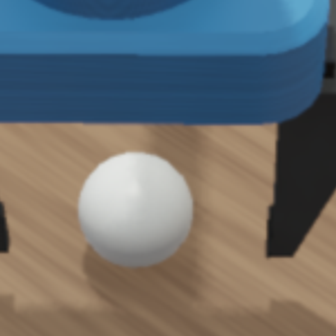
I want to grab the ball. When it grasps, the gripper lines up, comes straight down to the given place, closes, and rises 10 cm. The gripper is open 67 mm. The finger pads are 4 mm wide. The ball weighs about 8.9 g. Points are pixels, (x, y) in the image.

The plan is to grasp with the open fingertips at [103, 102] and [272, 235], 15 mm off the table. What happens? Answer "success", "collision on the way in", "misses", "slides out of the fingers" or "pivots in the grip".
misses
